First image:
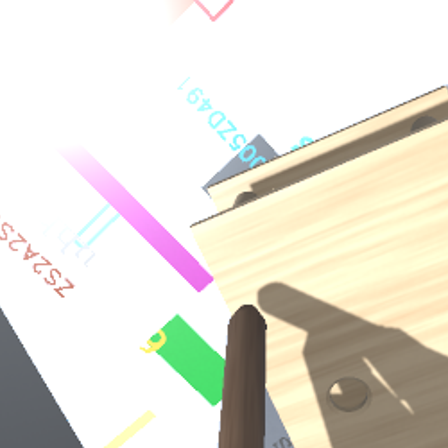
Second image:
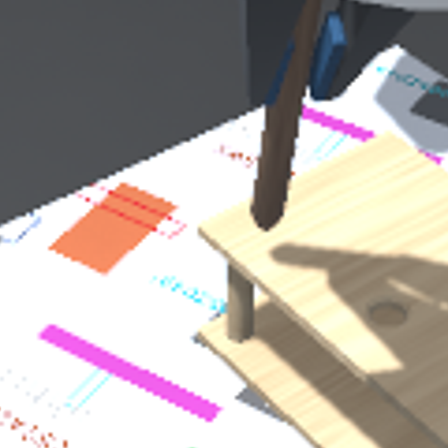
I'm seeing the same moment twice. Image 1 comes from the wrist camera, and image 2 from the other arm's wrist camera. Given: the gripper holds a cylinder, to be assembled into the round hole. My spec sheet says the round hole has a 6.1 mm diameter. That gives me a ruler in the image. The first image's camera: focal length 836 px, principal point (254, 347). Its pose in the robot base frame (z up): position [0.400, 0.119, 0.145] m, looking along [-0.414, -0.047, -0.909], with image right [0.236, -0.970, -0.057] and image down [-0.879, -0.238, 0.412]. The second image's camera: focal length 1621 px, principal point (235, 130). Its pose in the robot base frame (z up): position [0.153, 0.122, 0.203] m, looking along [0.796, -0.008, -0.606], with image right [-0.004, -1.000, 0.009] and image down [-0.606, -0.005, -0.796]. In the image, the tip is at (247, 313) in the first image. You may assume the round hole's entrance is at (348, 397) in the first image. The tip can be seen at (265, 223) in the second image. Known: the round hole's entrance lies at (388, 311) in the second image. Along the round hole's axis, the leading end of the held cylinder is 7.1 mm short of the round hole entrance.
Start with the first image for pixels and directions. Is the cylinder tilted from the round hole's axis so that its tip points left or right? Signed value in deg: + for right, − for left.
-2

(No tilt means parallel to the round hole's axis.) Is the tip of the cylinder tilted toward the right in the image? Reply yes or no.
no

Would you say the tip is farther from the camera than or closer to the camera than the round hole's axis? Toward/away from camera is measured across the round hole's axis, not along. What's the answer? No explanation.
closer

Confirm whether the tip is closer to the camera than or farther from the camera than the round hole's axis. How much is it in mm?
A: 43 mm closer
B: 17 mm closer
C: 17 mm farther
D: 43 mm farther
B

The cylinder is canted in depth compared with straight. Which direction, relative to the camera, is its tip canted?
Toward the camera

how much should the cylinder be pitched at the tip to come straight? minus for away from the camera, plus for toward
-12°
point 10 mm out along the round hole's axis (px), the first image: (352, 428)
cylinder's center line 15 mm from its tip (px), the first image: (244, 375)
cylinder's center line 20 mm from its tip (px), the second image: (278, 142)
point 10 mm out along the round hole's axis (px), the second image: (392, 264)
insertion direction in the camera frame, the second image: [-0.01, 0.80, 0.61]
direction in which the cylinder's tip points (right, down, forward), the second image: [-0.09, 0.67, 0.74]
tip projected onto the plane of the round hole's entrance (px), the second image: (264, 256)
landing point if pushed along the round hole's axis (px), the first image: (250, 295)

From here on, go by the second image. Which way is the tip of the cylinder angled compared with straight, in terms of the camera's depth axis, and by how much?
Away from the camera, 10°

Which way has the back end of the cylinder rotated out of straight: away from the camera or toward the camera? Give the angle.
Toward the camera, 10°

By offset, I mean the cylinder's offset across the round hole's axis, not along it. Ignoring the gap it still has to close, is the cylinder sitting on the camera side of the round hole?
No

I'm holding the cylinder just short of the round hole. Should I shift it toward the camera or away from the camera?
I should shift it toward the camera.
